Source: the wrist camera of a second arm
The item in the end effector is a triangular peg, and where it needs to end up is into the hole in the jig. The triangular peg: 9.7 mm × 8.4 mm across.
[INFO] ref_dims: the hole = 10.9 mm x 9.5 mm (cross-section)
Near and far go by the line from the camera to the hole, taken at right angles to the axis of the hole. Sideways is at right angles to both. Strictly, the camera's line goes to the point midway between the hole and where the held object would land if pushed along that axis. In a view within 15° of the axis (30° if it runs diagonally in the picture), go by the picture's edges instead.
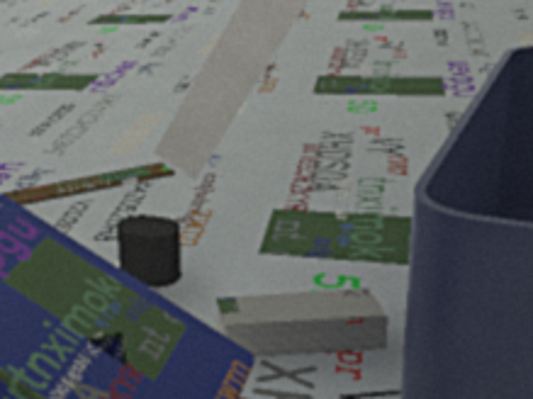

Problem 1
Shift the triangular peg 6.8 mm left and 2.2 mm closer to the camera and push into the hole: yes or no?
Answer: No. That move goes the wrong way. Tilt the triangular peg's tail end 2° left, pivoting on its tip. Move the triangular peg 6.8 mm right and 2.2 mm closer to the camera. Then slide it straight in.

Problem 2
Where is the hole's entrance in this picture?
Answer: x=112, y=345

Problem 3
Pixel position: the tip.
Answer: x=179, y=161

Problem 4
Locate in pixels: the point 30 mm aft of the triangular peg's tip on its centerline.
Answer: x=256, y=32

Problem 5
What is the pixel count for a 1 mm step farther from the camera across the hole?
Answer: 2.9

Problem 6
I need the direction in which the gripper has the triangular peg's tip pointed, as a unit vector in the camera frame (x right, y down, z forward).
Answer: [-0.39, 0.75, 0.54]

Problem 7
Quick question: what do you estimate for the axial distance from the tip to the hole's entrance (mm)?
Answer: 46.3 mm

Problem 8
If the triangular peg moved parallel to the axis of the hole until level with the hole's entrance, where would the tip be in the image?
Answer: x=89, y=324

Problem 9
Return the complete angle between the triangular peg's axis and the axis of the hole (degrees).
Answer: 3°
